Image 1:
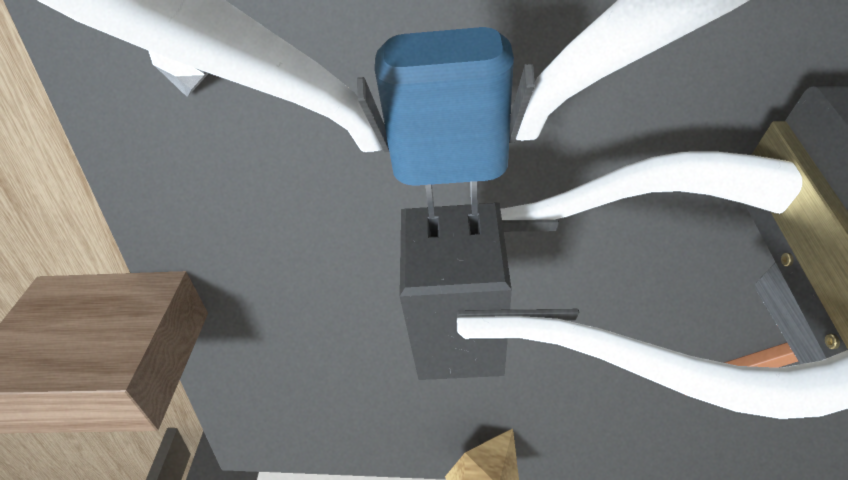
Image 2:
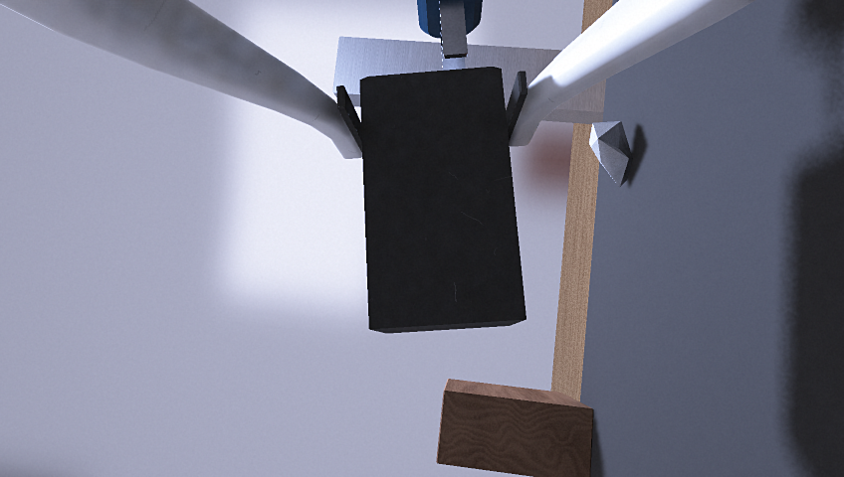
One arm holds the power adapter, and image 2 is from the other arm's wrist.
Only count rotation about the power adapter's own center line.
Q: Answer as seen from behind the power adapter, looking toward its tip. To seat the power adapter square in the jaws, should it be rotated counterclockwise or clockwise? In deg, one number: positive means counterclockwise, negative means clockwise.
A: 0

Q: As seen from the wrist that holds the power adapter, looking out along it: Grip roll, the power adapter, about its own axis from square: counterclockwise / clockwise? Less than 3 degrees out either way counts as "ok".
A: ok
